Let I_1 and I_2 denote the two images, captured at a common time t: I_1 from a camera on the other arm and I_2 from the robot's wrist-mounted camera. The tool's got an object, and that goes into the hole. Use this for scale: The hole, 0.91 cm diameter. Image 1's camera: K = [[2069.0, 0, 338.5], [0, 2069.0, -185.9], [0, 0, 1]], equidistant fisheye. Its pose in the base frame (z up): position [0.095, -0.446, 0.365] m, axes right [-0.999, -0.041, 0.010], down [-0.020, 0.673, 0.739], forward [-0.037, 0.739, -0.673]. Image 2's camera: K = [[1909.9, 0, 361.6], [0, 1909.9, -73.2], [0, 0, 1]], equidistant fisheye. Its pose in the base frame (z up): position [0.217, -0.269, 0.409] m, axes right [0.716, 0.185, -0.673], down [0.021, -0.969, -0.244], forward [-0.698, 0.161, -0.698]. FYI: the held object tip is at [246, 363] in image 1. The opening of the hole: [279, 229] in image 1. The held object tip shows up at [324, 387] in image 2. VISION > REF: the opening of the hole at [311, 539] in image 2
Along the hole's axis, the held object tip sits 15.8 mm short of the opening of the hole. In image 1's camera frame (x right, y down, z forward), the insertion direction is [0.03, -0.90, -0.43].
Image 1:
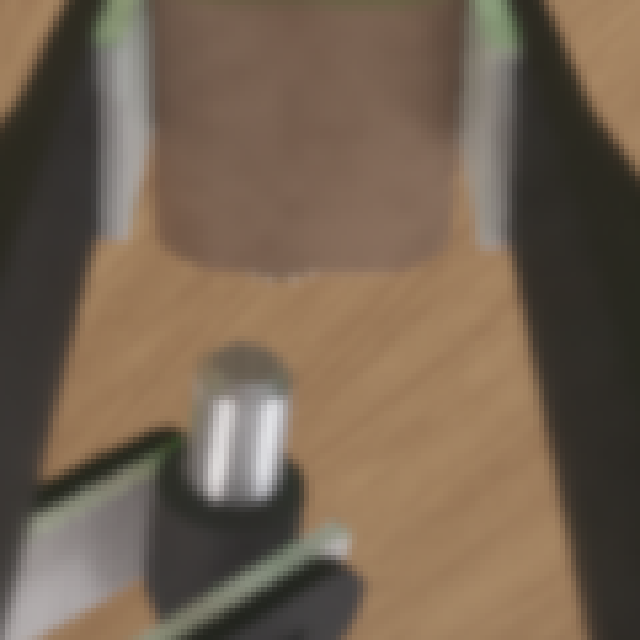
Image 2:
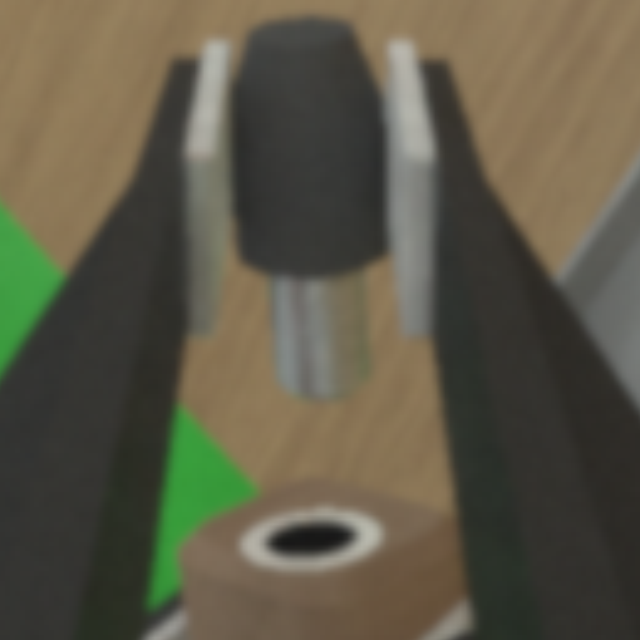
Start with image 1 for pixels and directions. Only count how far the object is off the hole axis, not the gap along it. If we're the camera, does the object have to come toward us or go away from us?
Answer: toward us
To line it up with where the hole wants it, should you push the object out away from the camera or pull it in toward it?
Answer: Pull in
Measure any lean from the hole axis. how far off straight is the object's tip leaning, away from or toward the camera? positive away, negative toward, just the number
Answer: +3°
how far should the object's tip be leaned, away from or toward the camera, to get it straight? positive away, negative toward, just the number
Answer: -3°
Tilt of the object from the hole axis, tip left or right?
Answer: Right
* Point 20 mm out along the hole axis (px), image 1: [277, 407]
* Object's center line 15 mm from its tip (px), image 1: [229, 490]
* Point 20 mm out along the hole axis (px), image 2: [290, 342]
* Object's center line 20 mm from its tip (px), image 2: [310, 184]
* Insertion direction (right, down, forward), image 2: [0.09, 0.99, 0.11]
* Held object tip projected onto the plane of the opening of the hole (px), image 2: [340, 541]
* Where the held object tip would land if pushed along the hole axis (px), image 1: [246, 220]
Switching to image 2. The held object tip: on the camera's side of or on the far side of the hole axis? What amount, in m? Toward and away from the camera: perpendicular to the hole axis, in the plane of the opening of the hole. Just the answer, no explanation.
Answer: 0.0012 m to the camera's side
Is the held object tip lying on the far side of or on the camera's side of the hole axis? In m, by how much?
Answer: 0.0012 m to the camera's side
